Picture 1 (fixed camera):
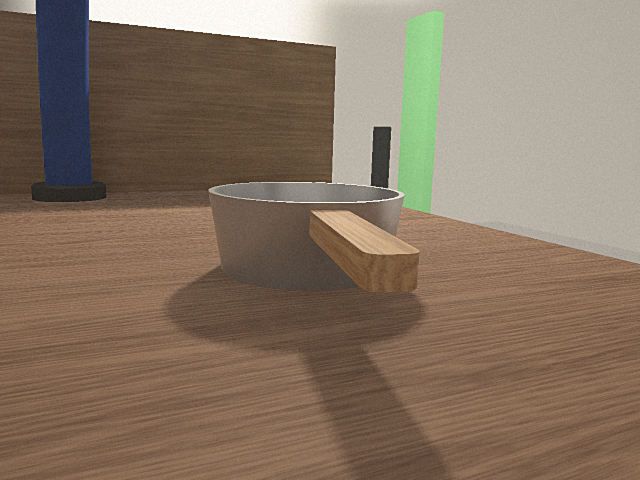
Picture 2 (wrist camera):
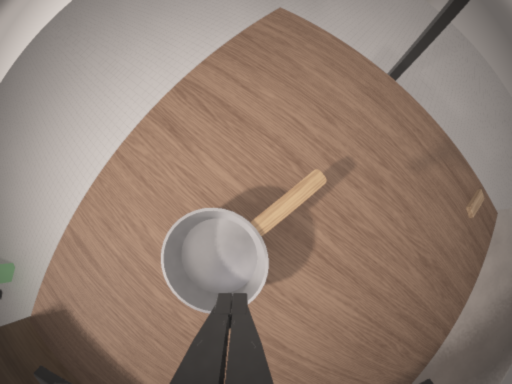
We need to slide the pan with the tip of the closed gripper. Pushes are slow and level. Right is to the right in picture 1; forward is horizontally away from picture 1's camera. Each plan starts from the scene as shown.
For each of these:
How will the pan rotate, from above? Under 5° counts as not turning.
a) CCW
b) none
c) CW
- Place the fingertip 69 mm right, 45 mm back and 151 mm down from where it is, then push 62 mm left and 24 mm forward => c
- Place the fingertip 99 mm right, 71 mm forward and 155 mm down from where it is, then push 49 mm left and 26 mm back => b
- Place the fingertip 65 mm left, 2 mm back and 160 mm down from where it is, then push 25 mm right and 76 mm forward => c
